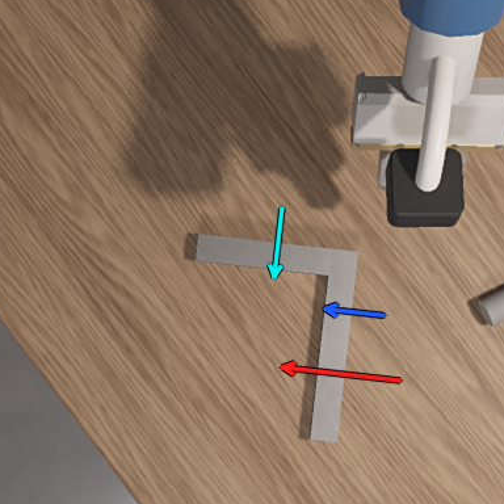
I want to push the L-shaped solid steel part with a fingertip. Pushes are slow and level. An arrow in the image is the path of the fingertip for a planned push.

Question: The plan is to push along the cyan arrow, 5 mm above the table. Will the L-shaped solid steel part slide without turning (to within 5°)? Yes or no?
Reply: No
